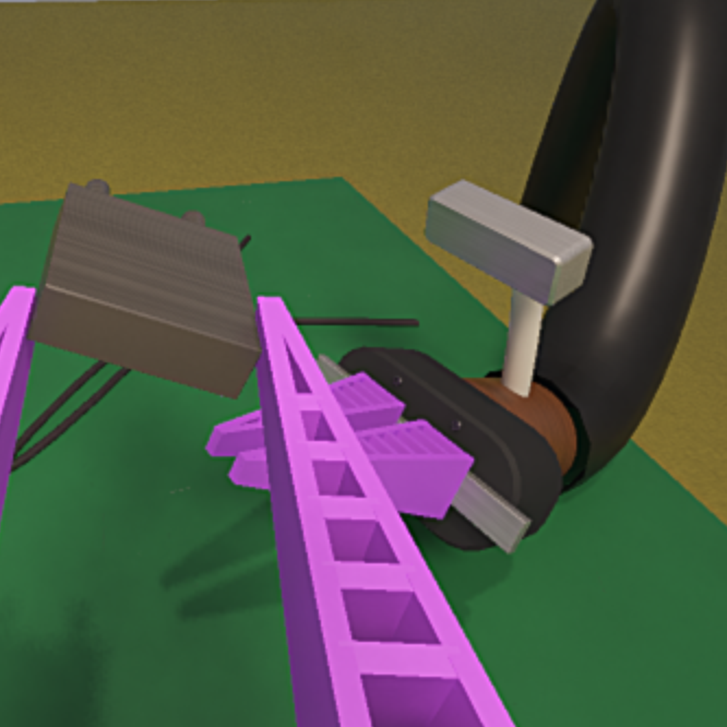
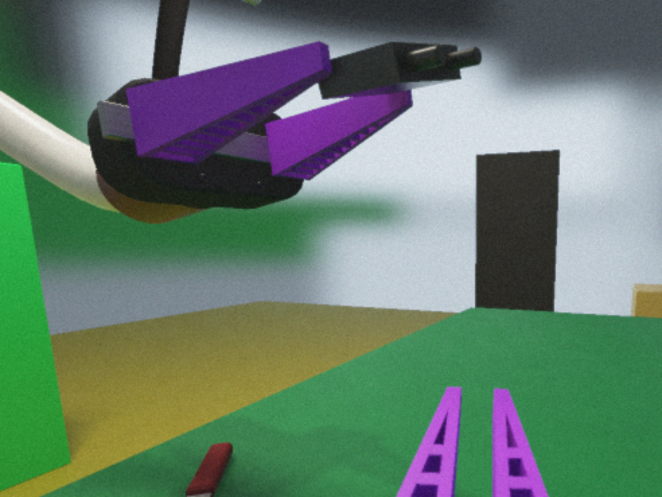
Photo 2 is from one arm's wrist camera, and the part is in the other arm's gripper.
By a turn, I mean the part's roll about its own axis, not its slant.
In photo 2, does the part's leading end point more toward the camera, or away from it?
toward
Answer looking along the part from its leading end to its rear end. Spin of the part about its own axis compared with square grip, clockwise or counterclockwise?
counterclockwise
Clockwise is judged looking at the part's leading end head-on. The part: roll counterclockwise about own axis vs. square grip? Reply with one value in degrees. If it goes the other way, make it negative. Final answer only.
+18
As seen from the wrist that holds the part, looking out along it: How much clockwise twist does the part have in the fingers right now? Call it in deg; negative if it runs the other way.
+18
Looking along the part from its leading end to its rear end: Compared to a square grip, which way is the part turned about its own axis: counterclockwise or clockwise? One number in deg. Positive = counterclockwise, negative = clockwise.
+18
